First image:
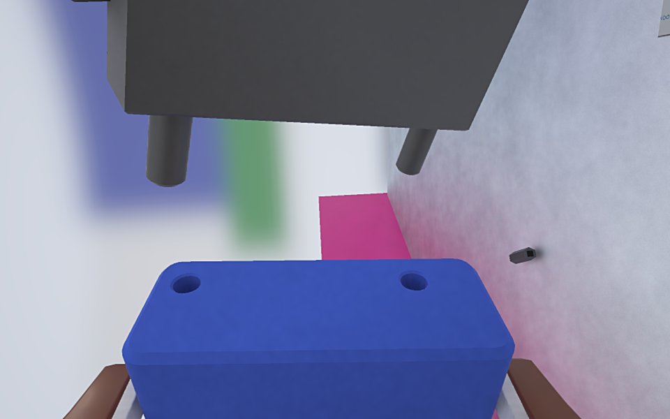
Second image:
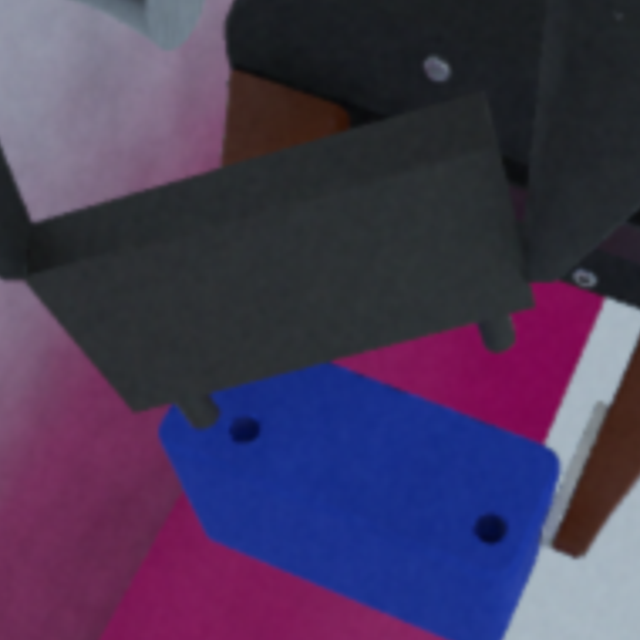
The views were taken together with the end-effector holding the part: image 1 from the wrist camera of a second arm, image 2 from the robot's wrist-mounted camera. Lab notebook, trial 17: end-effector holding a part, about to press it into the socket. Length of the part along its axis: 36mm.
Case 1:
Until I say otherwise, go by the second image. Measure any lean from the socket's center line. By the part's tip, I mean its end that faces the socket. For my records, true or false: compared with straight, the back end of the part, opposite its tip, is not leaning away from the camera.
False
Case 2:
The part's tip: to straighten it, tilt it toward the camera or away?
Away, by 8°.
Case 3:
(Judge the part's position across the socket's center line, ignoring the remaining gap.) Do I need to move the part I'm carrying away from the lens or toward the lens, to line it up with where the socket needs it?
I need to move it toward the lens.
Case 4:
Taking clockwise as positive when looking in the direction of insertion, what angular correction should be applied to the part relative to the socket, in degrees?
32°
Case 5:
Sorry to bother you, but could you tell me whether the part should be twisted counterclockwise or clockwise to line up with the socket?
Clockwise
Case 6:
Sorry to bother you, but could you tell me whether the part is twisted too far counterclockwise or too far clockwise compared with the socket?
Counterclockwise
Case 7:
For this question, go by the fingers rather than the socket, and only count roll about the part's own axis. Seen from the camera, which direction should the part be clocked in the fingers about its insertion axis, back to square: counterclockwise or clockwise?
clockwise
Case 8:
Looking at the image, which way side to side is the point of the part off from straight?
Right
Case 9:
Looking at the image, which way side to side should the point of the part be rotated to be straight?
Left
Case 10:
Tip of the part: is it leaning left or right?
Right.
